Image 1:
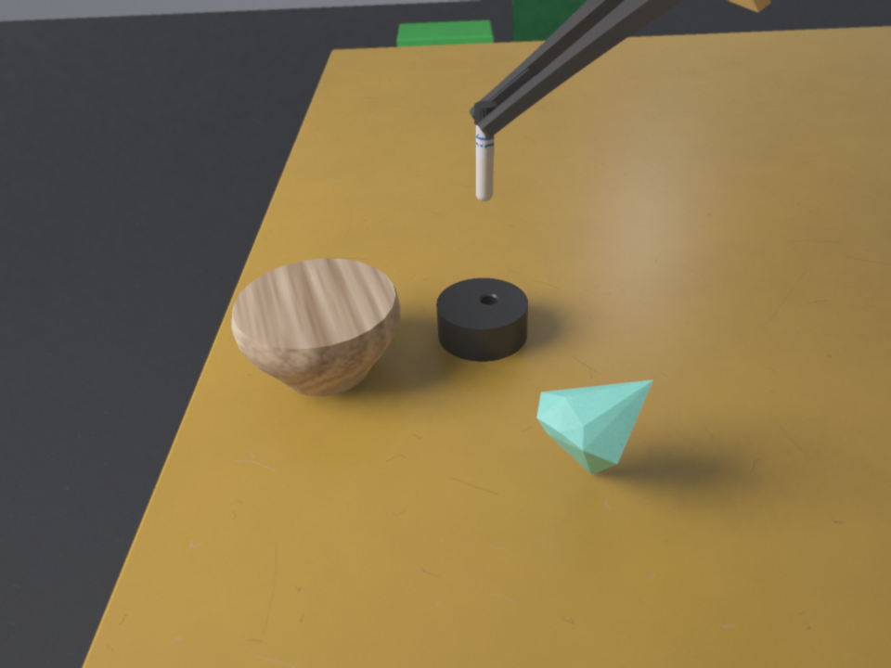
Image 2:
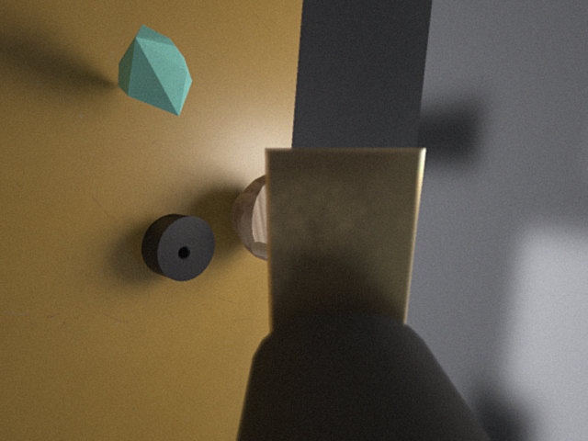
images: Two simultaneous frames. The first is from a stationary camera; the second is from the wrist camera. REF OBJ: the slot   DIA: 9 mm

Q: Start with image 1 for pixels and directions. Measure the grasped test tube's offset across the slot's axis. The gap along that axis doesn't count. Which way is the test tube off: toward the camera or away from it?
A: Toward the camera, 15 mm.

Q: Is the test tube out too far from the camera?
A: No

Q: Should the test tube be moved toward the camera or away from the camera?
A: away from the camera

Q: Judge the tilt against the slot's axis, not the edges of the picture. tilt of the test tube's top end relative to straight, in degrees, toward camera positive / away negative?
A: -2.3°

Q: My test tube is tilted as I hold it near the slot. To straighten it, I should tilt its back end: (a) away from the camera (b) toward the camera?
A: b

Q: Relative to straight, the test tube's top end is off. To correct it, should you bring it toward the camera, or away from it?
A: toward

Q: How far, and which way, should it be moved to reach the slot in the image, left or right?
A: 2 mm right

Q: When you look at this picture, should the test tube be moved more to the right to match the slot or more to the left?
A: right
